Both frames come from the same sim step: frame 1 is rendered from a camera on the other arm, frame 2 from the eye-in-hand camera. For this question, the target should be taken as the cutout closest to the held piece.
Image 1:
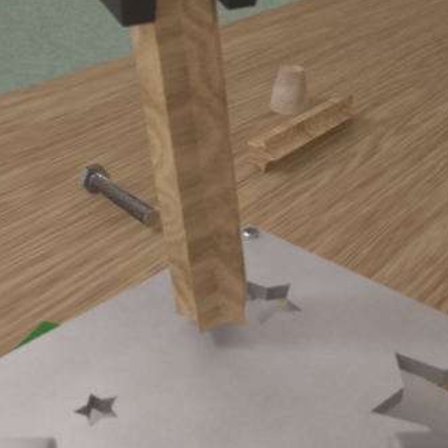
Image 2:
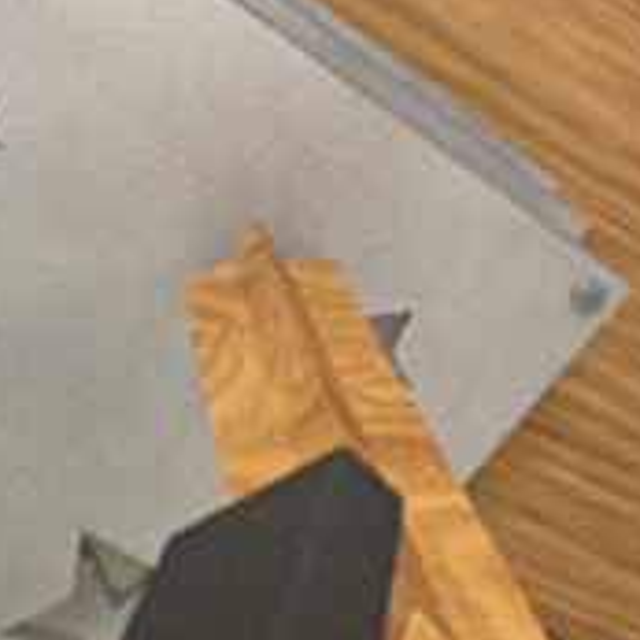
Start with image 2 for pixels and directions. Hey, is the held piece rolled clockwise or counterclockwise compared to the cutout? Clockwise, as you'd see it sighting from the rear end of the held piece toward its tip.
Clockwise
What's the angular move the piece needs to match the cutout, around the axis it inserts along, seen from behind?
14 degrees counterclockwise
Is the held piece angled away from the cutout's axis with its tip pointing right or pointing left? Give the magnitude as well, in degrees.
Left, 5°
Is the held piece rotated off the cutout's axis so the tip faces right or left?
Left
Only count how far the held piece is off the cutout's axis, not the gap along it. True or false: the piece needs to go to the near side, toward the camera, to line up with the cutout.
False
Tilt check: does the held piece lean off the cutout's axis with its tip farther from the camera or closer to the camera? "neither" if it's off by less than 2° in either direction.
Farther
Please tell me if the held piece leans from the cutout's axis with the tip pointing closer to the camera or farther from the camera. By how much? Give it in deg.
Farther, 6°
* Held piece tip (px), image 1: [216, 314]
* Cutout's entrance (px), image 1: [265, 300]
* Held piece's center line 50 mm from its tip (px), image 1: [193, 149]
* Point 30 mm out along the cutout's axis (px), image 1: [267, 214]
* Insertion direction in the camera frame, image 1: [0.02, 0.86, 0.50]
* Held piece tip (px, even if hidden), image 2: [261, 290]
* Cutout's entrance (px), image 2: [350, 353]
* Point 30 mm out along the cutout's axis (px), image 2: [372, 455]
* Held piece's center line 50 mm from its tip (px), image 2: [314, 432]
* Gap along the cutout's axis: 3 mm
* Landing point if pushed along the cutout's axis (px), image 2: [260, 281]
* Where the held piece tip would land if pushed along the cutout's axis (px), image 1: [216, 323]
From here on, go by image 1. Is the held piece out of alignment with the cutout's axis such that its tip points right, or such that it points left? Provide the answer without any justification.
Right
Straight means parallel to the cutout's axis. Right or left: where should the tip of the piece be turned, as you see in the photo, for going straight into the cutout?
left
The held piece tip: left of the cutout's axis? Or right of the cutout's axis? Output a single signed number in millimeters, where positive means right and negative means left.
-14
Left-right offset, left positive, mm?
14 mm
